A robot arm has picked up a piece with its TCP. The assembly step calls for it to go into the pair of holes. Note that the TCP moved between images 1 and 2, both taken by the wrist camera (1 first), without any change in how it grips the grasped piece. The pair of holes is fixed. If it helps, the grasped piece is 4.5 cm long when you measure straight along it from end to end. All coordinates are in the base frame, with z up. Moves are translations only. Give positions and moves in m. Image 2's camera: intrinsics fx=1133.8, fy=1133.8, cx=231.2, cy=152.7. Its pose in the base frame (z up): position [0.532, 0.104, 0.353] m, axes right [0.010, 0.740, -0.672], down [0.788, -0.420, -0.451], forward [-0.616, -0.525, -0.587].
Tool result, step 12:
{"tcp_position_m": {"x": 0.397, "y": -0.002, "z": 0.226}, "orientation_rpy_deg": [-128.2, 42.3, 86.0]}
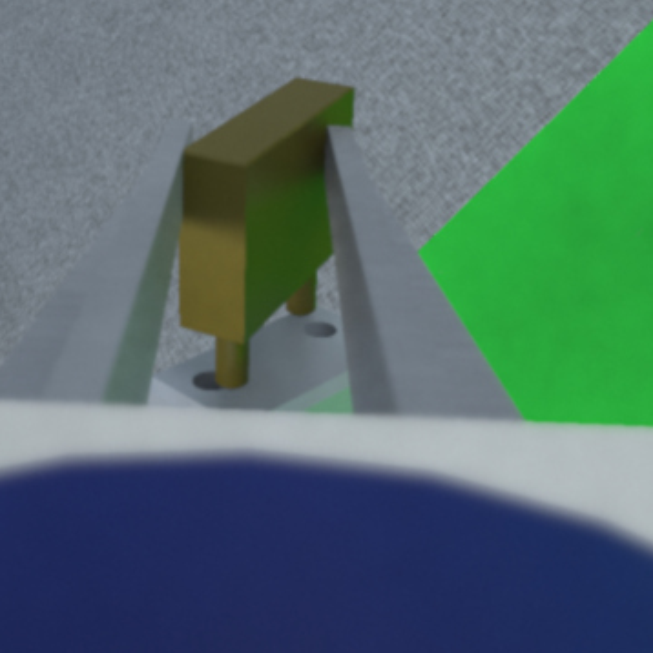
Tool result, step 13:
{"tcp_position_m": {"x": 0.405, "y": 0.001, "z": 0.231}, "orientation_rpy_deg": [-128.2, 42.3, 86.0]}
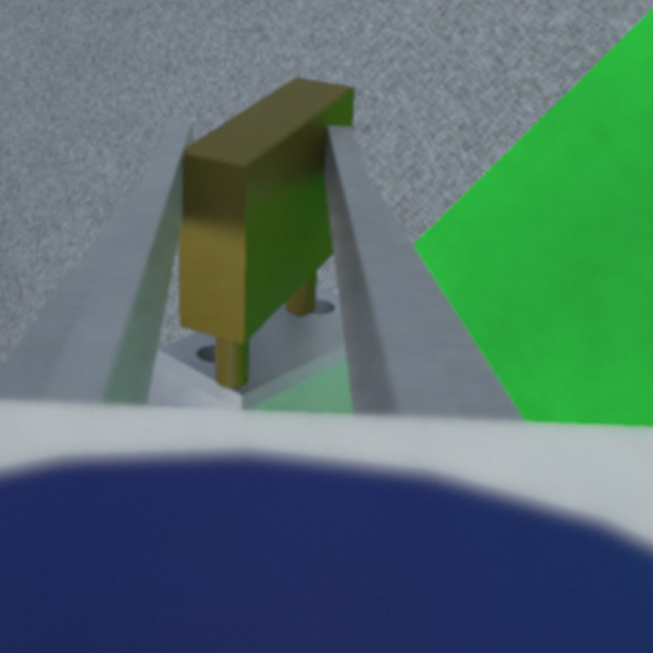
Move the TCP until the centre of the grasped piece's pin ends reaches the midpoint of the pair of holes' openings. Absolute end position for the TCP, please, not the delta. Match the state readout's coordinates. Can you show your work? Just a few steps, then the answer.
Now at {"x": 0.405, "y": 0.001, "z": 0.231}
Move by {"x": -0.006, "y": -0.003, "z": -0.004}
x: 0.405 - 0.006 = 0.399
y: 0.001 - 0.003 = -0.002
z: 0.231 - 0.004 = 0.227
So: {"x": 0.399, "y": -0.002, "z": 0.227}
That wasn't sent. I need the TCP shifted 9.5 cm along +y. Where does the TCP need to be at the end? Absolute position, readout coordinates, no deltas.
{"x": 0.405, "y": 0.096, "z": 0.231}
